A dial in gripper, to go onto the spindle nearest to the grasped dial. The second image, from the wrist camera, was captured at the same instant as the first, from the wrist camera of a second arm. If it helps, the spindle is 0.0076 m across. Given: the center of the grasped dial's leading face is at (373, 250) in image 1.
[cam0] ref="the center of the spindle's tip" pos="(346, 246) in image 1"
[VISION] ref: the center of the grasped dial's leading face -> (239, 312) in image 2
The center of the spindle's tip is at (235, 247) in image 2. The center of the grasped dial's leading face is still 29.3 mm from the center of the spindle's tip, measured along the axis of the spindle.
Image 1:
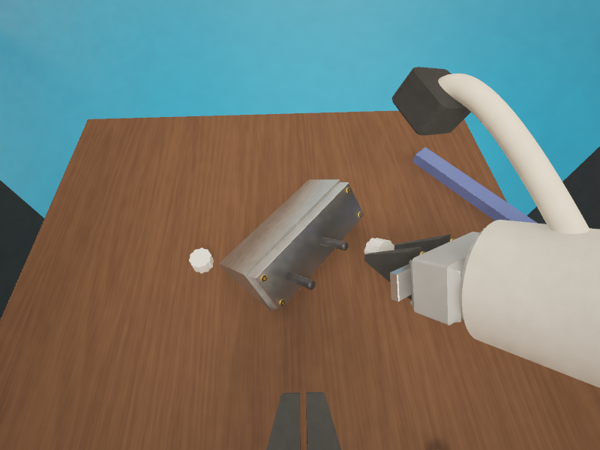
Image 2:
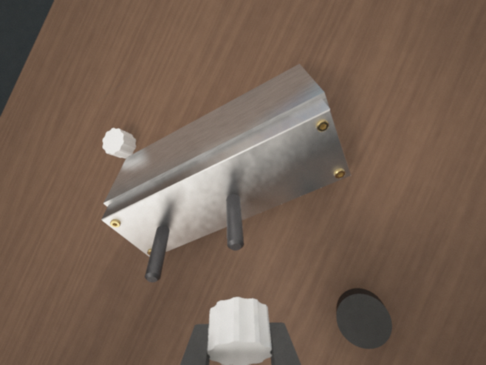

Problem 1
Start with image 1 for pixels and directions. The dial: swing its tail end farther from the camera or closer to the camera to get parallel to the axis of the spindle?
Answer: farther

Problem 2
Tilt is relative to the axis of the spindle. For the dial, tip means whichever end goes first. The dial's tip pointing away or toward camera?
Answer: away

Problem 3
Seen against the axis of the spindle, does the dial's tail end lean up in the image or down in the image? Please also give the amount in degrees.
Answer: down, 1 degree
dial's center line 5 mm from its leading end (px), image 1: (378, 251)
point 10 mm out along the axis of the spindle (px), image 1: (355, 248)
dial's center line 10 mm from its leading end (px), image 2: (239, 343)
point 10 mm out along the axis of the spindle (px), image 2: (236, 266)
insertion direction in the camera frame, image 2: [-0.07, -0.62, 0.78]
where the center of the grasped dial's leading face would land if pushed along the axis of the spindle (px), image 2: (235, 245)
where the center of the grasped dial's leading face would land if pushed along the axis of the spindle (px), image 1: (346, 244)
